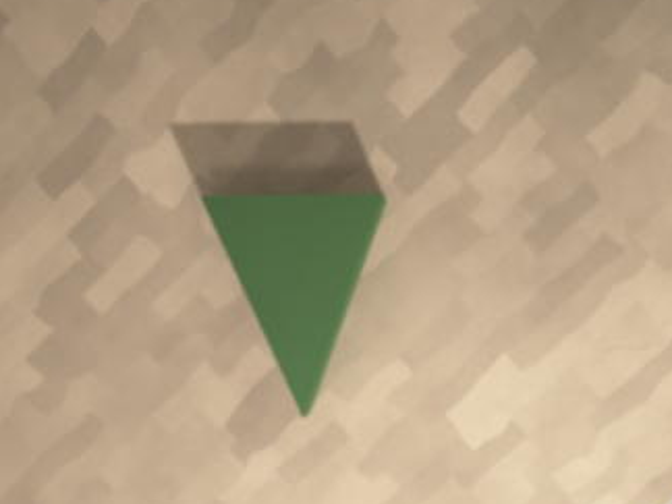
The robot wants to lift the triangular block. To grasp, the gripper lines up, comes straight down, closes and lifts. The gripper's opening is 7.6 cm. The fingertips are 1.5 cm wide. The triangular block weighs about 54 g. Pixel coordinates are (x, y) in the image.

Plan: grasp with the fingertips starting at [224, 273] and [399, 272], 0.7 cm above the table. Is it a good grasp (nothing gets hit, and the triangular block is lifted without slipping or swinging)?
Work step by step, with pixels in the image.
Way in: clear.
The fingers overlap it by 1.0 cm from their tips.
Width at the pads: 5.7 cm
Once gripped, the pads press on it about 20° from head-on.
Weight: about 54 g
Center of mass: [299, 274], 0.1 cm horizontally from the middle of where it's gripped
The pads can hold that.
Answer: Yes
